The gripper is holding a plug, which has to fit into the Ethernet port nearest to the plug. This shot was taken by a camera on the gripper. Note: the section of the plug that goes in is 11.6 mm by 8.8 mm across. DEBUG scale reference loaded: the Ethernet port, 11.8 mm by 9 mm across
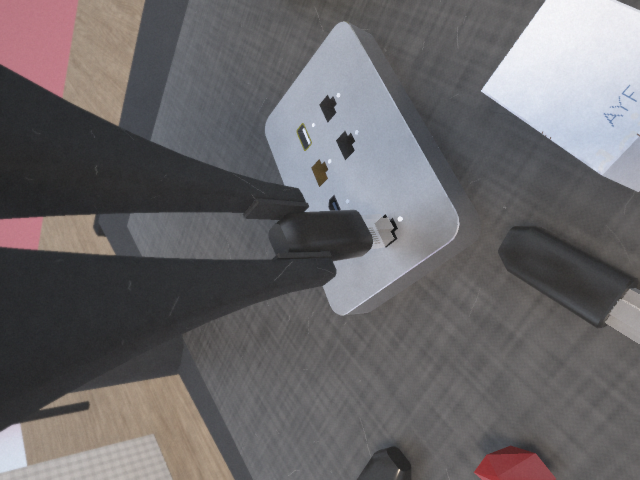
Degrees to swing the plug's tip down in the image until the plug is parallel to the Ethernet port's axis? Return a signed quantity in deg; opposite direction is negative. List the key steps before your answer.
Tip at [382, 230]
50 mm back along its center line: [283, 240]
If it were straight, that would be at [281, 221]
The difference has a component of 18.9 px down in the image
At about 3.13 px/mm, that's 18.9 / 3.13 = 6.0 mm
Its back end leans asin(6.0 / 50) = 7° that way, so its tip points up in the image
=> 7
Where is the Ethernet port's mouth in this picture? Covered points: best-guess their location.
[385, 230]
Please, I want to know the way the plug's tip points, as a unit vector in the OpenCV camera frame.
[0.73, -0.08, 0.68]
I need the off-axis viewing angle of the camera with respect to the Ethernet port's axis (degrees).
39°
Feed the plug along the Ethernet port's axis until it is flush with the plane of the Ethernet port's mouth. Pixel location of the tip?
[385, 230]
